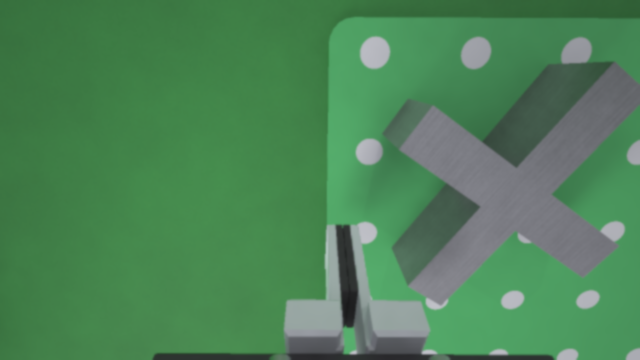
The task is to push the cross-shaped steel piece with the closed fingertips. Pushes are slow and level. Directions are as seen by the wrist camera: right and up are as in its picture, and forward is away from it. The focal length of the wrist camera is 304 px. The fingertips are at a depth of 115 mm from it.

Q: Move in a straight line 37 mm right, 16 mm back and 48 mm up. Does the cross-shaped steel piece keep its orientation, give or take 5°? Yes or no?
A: No
